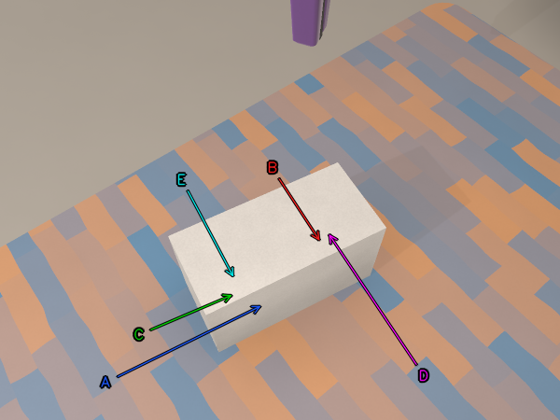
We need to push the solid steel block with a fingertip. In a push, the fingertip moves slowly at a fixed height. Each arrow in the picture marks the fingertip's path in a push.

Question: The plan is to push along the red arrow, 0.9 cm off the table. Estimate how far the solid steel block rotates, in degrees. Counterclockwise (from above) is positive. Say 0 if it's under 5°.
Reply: -25
